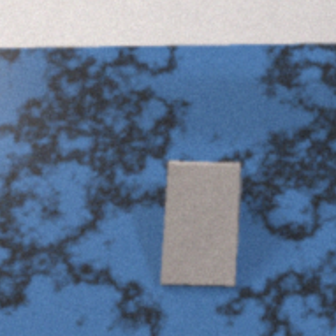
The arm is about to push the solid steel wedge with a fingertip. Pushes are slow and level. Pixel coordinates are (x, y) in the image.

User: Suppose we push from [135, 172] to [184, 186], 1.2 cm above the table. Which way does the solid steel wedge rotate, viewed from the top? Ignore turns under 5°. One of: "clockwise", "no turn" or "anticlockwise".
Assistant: clockwise

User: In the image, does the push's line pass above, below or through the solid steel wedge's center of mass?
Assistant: Above it

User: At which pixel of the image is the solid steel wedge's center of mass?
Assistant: [203, 212]

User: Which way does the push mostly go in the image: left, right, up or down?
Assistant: right
